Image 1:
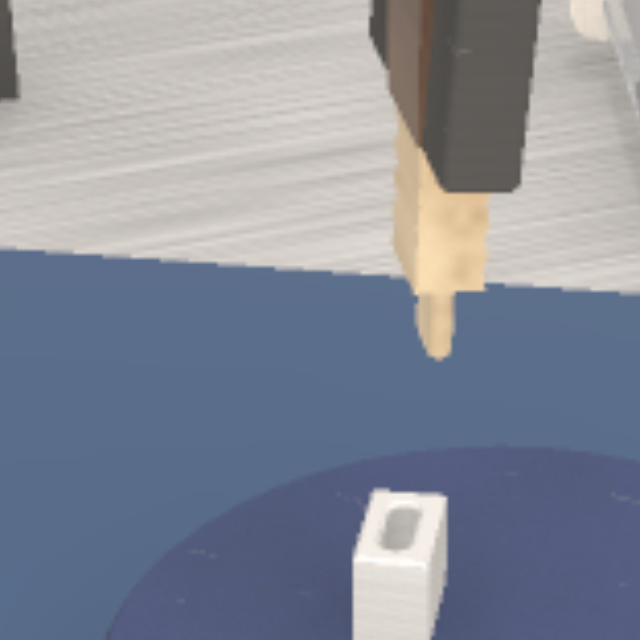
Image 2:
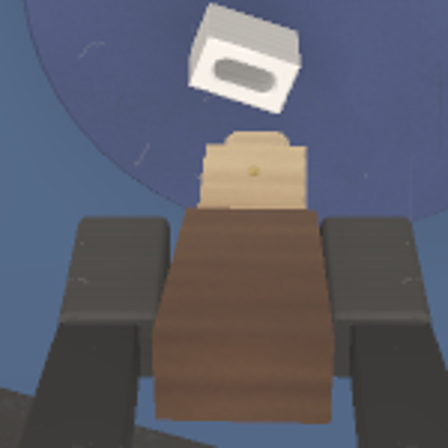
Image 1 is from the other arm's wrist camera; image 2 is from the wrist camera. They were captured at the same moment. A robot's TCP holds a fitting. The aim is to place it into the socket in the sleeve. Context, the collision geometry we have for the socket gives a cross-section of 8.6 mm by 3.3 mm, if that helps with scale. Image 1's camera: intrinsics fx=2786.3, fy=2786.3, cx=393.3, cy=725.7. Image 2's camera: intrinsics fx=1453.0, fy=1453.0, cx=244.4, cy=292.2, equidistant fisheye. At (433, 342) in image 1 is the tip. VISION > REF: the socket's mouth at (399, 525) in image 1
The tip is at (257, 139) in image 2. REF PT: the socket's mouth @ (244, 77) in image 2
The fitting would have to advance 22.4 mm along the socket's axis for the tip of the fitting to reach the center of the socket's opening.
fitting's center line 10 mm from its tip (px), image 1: (438, 251)
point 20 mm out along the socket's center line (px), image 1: (398, 360)
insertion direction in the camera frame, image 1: [0.01, 0.78, 0.62]
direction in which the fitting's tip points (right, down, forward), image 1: [-0.04, 0.82, 0.58]
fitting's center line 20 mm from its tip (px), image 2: (252, 222)
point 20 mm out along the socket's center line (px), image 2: (245, 152)
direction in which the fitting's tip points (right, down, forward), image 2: [0.04, -0.55, 0.84]
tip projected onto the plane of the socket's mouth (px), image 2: (254, 55)
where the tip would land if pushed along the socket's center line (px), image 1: (433, 529)

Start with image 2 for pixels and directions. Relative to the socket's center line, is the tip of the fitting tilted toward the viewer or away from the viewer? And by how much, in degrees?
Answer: 3° away

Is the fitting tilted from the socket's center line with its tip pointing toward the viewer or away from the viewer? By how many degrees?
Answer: 3° away

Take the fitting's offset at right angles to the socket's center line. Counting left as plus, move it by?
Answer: 1.5 mm

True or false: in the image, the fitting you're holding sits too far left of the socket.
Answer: False

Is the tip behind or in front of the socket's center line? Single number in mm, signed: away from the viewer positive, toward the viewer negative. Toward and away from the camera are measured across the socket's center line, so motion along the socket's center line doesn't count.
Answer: -3.3

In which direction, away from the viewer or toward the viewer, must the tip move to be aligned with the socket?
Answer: away

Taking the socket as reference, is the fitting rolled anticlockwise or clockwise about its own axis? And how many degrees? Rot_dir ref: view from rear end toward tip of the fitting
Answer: 20° anticlockwise

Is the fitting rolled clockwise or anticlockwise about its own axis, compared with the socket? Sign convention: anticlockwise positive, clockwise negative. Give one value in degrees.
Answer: +20

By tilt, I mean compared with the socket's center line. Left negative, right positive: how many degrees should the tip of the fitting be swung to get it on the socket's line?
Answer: -2°

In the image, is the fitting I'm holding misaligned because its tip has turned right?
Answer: Yes
